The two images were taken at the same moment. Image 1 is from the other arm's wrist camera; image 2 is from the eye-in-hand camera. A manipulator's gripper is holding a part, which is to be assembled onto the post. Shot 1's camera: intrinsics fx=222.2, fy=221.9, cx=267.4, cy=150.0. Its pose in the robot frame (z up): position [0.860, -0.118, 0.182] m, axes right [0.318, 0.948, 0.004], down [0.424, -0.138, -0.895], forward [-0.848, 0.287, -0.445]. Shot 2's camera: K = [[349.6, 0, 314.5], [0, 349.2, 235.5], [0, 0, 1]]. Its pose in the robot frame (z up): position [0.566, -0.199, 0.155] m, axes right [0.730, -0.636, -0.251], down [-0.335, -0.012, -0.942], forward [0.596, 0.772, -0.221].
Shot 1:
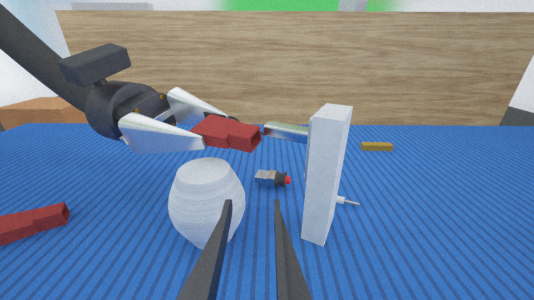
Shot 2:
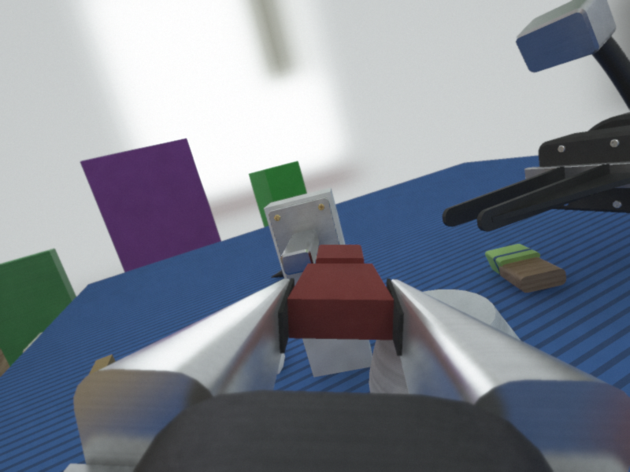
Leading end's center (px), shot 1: (255, 139)
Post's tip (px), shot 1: (266, 128)
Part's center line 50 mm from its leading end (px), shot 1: (212, 130)
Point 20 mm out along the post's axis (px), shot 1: (249, 125)
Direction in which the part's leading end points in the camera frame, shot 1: [0.89, 0.20, -0.40]
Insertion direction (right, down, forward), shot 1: [0.89, 0.20, -0.40]
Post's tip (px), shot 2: (297, 262)
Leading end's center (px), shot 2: (339, 260)
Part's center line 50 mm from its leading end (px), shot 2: (340, 302)
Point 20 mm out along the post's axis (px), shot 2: (291, 276)
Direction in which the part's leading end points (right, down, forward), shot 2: [0.07, -0.25, 0.97]
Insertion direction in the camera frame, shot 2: [0.07, -0.25, 0.97]
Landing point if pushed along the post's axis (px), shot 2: (339, 260)
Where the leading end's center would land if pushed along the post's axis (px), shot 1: (255, 139)
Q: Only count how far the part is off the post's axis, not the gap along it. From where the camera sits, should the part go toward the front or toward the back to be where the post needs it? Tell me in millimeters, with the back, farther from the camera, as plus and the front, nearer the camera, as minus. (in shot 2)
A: +5.6 mm
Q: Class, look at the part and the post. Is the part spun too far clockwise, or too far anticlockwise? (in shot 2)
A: clockwise
